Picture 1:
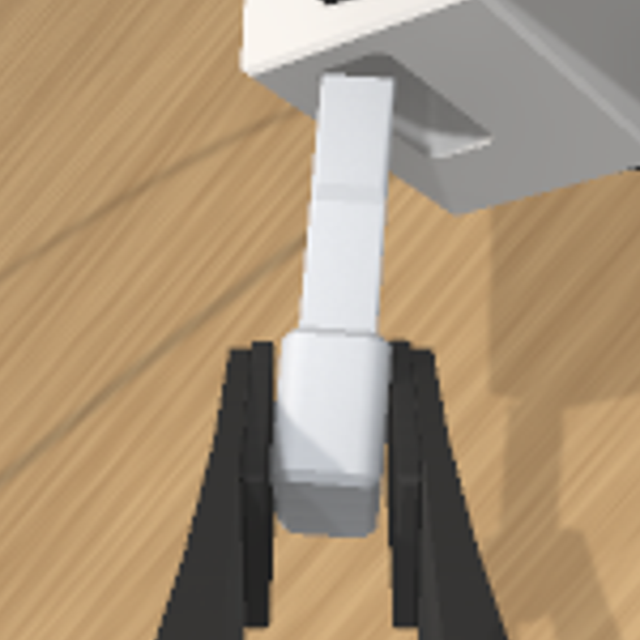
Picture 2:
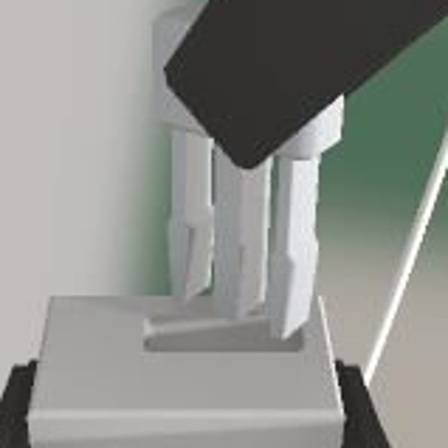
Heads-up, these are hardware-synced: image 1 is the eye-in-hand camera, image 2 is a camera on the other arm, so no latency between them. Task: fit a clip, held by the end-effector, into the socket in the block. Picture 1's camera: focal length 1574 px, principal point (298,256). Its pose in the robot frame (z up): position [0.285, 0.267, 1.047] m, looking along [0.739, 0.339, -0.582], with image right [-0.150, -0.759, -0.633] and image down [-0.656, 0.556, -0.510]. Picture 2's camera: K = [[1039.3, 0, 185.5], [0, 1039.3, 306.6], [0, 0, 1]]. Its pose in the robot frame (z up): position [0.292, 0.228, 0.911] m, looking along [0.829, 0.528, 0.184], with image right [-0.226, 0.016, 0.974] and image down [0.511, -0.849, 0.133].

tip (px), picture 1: (357,119)
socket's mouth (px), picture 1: (408,108)
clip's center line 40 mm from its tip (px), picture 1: (328,471)
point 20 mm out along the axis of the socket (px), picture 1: (408,274)
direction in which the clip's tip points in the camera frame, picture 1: [0.09, -0.93, 0.36]
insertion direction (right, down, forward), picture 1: [0.03, -0.91, 0.40]
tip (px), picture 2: (239,309)
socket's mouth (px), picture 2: (223,333)
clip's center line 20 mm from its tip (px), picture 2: (242,190)
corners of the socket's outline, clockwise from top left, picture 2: (144,315), (300,315), (306,352), (142,352)
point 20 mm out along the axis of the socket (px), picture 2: (226,218)
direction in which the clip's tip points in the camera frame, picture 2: [0.00, 0.86, 0.51]
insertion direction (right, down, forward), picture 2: [0.00, 0.82, 0.57]
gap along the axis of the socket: 1.0 mm
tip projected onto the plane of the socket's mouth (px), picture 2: (239,314)
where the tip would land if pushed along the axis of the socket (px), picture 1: (357,111)
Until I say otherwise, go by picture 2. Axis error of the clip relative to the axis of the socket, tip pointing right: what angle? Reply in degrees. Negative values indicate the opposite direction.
0
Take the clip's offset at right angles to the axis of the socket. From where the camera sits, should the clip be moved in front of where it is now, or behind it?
in front
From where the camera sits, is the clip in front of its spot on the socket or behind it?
behind
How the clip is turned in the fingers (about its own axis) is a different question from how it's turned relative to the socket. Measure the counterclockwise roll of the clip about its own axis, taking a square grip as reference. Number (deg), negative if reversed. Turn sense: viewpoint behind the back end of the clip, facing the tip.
0
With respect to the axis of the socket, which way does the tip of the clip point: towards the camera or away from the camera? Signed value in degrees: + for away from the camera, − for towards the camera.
-4
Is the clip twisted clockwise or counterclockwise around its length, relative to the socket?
clockwise
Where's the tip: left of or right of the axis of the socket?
right
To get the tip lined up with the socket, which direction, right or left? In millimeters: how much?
left, 2.3 mm
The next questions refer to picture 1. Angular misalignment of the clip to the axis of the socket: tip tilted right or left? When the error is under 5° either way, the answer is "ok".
ok
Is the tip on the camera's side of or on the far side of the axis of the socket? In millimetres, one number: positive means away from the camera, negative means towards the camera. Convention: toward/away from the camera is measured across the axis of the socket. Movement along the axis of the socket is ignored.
0.7
